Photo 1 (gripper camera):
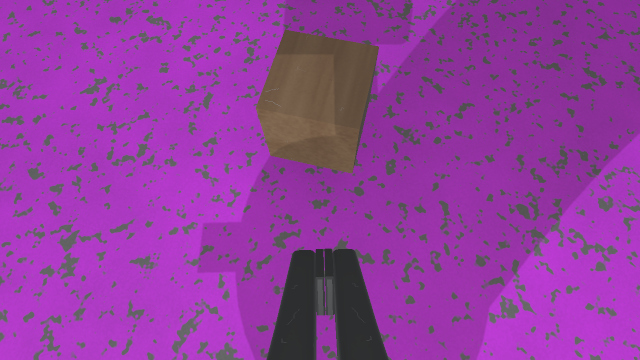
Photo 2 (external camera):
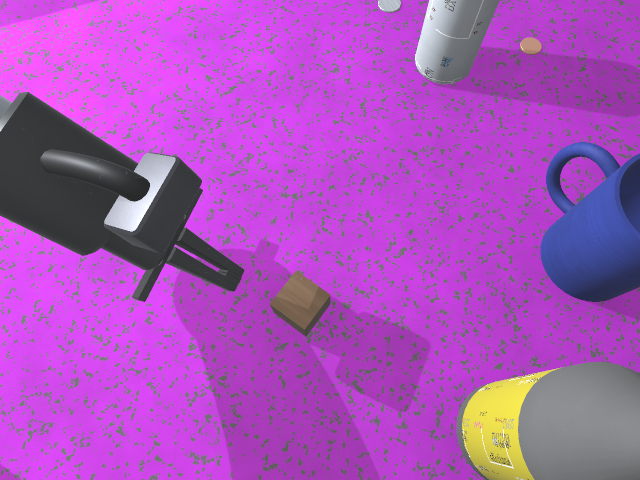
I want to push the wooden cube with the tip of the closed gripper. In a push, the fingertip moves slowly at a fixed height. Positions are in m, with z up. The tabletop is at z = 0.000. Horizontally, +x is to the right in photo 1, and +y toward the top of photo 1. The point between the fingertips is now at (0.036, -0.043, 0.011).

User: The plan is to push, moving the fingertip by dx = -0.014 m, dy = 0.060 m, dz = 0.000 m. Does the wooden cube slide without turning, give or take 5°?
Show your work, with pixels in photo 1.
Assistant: The push goes from (324, 266) to (285, 99).
In photo 1, it goes mostly up.
The center of mass is at (320, 105). Projected to the push's height, it's at (320, 112).
The push's line passes left of the center of mass.
Pushing up, left of the center of mass, turns it clockwise.
Answer: No.

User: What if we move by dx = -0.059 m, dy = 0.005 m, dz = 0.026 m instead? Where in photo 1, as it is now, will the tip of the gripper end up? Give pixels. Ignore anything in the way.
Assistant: (81, 226)
